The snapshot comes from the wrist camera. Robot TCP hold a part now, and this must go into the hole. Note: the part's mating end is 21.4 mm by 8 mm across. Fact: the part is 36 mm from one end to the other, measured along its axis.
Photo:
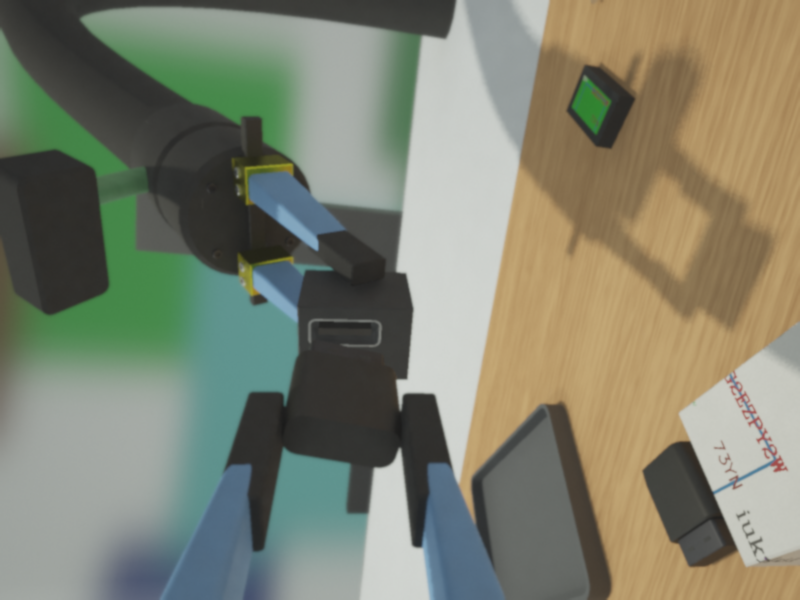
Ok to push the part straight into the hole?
No. Tilt the part's back end 3 deg away from the camera, pivoting on its tip. Turn it 13 deg counterclockwise, as seen from its back end. Move the part 3.3 mm away from the camera. Then slide it straight in.
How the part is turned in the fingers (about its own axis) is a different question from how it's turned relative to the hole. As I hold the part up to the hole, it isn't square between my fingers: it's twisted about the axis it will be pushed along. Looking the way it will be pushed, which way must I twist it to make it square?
Counterclockwise
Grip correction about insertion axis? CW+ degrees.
-13°
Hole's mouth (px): (344, 333)
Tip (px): (345, 357)
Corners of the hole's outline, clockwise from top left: (310, 320), (379, 322), (378, 345), (310, 344)
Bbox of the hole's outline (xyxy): [310, 320, 379, 345]
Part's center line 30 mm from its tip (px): (342, 424)
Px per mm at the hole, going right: 3.1
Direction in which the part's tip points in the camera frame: [-0.08, -0.41, 0.91]
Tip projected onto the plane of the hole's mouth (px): (346, 324)
